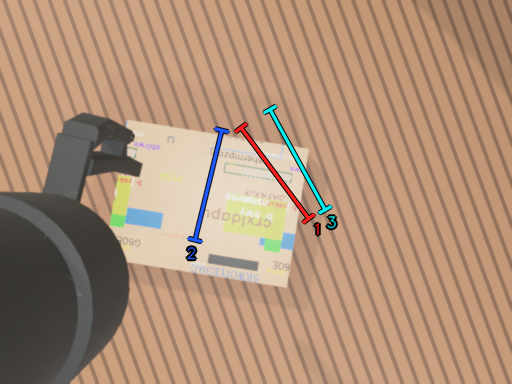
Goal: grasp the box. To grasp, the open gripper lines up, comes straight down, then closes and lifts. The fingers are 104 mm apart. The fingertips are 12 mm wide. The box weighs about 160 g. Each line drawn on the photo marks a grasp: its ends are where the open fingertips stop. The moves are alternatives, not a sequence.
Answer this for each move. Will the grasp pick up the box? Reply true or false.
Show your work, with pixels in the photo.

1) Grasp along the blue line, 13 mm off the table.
Open fingertips: (195, 239) and (221, 130)
Way in: a finger hits the box at (198, 243).
Answer: false

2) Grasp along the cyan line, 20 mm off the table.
Open fingertips: (270, 109) and (325, 209)
Way in: clear.
The fingers overlap it by 11 mm from their tips.
They meet a corner or a slope.
That's too steep for friction to hold.
Answer: false
